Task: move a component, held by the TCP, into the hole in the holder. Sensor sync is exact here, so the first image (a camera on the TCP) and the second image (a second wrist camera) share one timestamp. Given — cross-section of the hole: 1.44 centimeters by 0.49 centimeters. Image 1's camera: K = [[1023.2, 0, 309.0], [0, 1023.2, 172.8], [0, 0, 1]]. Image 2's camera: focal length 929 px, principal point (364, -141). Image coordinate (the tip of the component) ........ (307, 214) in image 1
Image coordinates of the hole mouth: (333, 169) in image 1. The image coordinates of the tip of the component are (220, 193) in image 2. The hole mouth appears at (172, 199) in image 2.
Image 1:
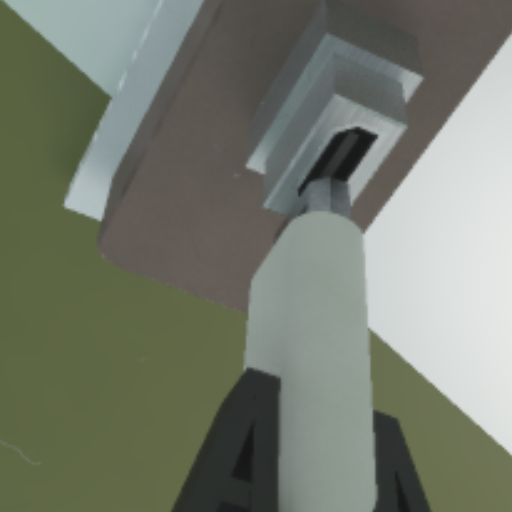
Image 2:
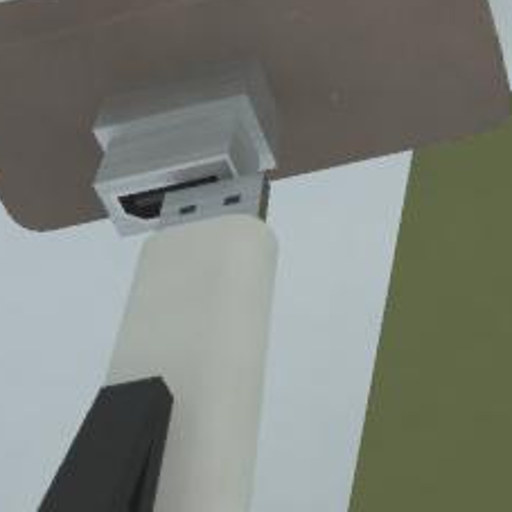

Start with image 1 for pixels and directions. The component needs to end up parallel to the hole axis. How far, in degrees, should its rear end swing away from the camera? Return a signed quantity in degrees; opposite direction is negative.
+0.5

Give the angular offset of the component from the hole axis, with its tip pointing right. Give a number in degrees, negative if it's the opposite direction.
+0.6

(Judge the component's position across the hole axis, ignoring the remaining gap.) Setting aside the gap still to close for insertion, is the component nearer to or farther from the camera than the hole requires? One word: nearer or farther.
farther

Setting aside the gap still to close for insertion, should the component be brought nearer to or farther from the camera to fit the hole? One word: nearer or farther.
nearer
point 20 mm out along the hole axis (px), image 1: (336, 281)
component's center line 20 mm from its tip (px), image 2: (195, 322)
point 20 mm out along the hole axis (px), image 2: (140, 325)
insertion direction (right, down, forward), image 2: [0.00, -0.41, 0.91]
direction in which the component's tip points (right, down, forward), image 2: [0.00, -0.42, 0.91]
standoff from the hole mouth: 1.1 mm
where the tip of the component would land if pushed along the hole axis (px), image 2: (221, 187)
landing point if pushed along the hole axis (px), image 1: (307, 209)
